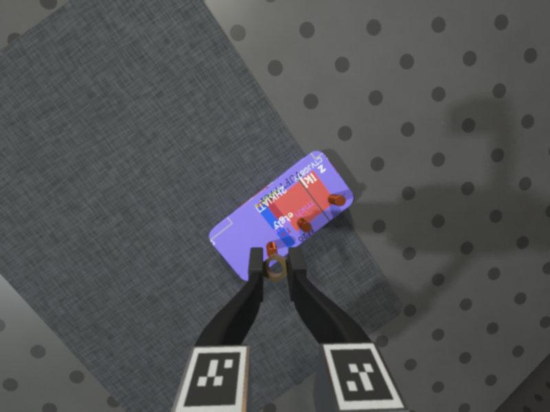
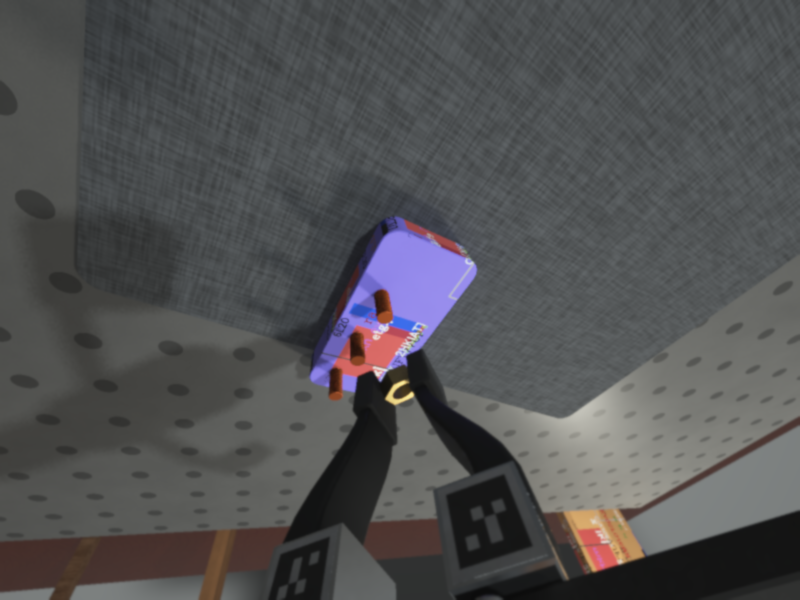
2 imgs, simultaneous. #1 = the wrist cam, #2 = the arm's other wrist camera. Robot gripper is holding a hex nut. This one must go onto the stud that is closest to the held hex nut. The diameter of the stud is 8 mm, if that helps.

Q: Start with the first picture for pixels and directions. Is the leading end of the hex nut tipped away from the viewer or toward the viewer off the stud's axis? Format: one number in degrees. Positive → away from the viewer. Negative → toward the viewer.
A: 12

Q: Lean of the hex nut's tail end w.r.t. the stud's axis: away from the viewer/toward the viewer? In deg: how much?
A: 12° toward

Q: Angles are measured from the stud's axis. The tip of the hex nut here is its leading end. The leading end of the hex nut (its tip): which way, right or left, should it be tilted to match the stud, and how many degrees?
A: Left, 14°

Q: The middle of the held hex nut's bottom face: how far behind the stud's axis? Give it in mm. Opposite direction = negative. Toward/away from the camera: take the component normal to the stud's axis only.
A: -3.4

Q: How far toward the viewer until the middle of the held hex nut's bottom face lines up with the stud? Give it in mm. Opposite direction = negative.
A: -3.4
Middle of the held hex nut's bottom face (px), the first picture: x=276, y=265
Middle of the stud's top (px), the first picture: x=272, y=253
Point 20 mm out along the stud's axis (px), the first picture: x=274, y=264
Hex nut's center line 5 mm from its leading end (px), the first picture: x=275, y=267
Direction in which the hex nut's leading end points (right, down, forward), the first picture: [0.21, 0.06, 0.98]
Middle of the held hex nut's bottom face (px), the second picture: x=395, y=377
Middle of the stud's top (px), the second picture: x=385, y=318
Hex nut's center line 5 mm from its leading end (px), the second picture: x=401, y=387
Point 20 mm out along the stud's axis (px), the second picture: x=390, y=350
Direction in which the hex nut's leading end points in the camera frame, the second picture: [-0.43, -0.56, 0.71]
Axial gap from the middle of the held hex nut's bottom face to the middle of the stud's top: 30.6 mm
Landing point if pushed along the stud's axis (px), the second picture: x=387, y=323
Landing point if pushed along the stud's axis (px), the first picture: x=273, y=248
